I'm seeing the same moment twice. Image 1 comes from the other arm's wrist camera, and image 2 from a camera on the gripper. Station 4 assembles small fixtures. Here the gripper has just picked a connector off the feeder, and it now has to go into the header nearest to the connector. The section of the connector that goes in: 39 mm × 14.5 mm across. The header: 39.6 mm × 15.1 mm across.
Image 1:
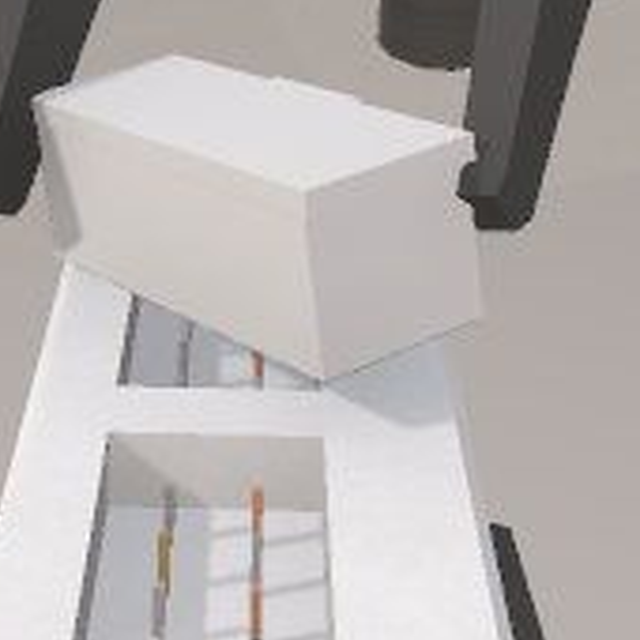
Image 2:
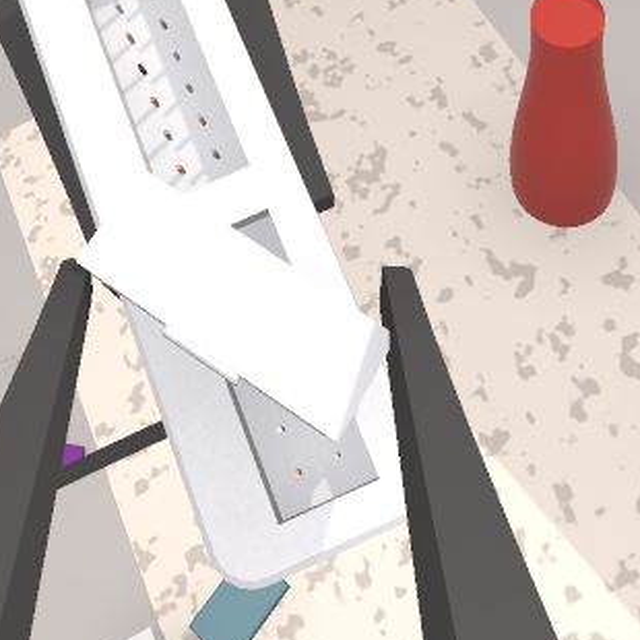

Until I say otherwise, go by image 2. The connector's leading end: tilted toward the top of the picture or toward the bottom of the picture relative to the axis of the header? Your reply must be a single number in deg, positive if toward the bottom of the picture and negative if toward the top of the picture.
1

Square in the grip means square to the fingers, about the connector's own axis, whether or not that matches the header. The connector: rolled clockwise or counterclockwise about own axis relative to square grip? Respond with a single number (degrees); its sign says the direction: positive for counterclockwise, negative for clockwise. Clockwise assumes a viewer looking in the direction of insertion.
-32

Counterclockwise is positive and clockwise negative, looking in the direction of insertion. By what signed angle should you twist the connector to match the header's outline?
-35°

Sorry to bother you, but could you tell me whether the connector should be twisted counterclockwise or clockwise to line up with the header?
Clockwise

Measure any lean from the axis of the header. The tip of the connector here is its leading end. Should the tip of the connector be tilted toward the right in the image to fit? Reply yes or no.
yes

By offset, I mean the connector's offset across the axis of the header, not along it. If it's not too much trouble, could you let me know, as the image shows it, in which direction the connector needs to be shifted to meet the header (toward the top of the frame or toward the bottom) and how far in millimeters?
Toward the bottom of the frame, 6.5 mm

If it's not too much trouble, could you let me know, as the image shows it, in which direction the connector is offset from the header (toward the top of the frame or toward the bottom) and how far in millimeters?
Toward the top of the frame, 6.5 mm

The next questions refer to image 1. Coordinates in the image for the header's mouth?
[224, 281]

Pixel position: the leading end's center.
[252, 287]

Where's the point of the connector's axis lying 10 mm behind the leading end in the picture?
[237, 166]

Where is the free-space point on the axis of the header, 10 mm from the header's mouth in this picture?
[227, 167]

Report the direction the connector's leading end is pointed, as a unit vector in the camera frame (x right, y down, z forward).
[0.12, 0.98, 0.18]

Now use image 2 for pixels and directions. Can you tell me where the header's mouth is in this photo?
[272, 358]

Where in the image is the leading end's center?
[234, 309]

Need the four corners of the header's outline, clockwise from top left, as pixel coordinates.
[176, 249], [267, 208], [379, 478], [278, 525]

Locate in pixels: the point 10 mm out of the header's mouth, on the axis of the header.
[264, 355]

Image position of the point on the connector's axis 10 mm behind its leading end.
[234, 301]

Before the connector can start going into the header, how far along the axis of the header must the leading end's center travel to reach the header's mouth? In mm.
3.0 mm

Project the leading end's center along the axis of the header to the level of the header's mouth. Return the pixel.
[237, 310]

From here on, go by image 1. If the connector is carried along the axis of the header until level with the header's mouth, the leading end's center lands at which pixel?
[251, 322]
